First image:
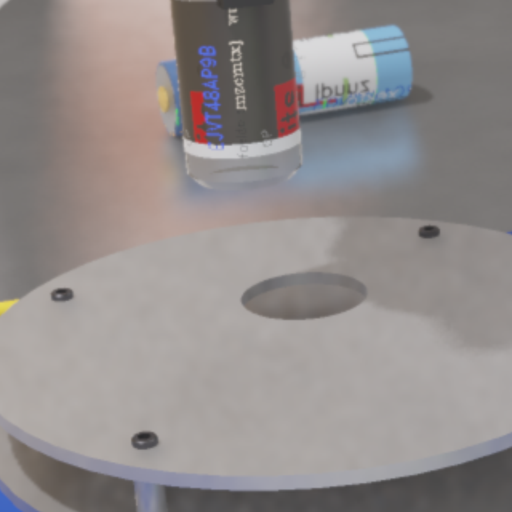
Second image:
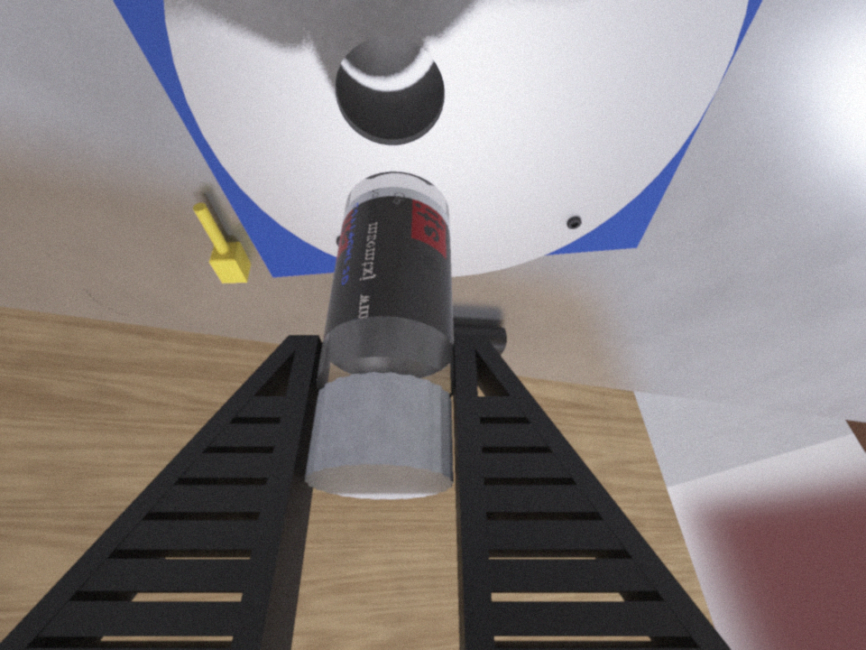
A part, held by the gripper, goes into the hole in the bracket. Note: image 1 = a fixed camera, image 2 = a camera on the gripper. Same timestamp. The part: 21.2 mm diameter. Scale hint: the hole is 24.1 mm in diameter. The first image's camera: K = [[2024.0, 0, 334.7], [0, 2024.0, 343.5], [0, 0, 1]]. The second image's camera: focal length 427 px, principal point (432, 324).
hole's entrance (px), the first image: (304, 295)
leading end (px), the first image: (245, 177)
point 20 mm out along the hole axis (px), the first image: (297, 195)
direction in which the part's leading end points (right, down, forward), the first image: [0.07, 0.94, 0.33]
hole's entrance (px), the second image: (390, 96)
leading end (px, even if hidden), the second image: (398, 208)
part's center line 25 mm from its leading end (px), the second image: (391, 306)
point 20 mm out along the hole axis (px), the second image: (391, 153)
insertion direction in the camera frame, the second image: [-0.06, -0.84, 0.54]
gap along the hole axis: 25 mm
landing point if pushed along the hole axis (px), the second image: (396, 136)
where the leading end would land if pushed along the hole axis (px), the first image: (256, 304)
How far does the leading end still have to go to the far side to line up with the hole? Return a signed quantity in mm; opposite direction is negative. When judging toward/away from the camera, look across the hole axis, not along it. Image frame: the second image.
-9
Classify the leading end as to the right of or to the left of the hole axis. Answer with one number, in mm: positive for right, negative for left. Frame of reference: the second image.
1
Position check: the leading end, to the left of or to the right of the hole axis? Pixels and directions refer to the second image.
right
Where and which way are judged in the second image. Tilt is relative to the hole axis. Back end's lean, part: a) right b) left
b
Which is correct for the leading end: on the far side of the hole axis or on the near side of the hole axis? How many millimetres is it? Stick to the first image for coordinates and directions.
2 mm to the near side
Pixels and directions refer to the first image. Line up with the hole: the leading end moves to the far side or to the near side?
far side
